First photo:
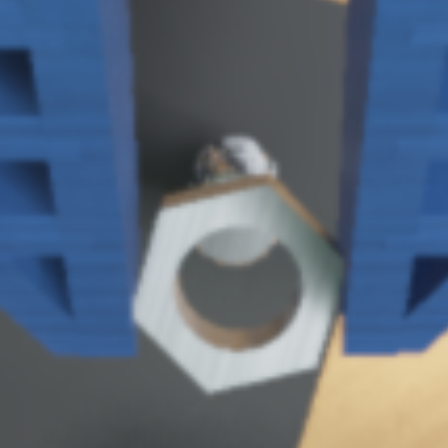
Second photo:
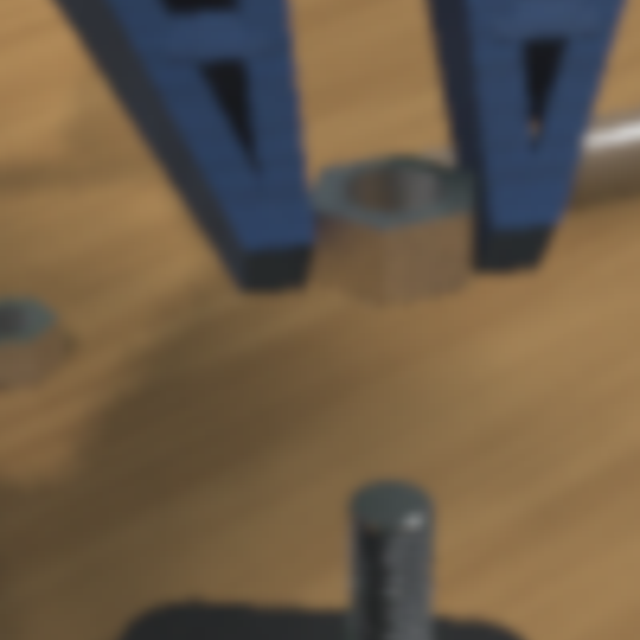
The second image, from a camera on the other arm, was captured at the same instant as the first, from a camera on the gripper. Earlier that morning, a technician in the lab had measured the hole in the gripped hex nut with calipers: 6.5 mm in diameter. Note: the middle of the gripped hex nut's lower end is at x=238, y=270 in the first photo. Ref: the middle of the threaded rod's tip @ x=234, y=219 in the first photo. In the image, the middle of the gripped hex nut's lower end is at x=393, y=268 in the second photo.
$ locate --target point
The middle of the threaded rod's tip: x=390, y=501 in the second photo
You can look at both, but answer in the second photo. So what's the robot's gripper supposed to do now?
It's lined up and straight, so guide it straight on.

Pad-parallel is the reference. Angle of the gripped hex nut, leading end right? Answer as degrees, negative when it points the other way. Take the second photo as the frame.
0
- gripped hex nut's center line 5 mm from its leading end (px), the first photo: x=238, y=288
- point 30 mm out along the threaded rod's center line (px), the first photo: x=233, y=320
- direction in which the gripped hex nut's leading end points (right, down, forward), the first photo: [0.01, -0.15, 0.99]
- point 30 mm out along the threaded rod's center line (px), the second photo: x=389, y=56
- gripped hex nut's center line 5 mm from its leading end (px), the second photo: x=393, y=191
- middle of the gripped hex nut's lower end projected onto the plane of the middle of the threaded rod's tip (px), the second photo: x=394, y=501
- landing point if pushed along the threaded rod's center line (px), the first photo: x=238, y=220

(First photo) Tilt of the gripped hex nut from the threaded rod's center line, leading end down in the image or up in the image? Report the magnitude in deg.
0°
